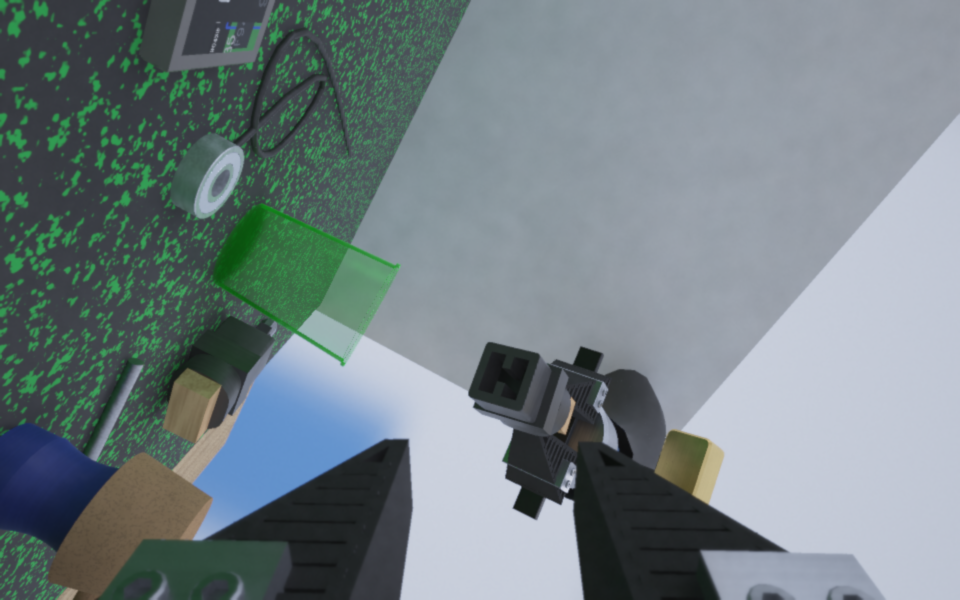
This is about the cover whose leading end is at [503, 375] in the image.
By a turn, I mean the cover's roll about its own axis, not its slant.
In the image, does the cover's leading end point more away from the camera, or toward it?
Toward
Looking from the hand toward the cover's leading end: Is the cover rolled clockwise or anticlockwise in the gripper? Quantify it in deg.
Clockwise, 5 degrees
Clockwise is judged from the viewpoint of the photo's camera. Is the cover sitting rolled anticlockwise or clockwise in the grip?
Anticlockwise
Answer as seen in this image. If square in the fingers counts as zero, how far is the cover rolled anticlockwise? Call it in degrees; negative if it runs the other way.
+5
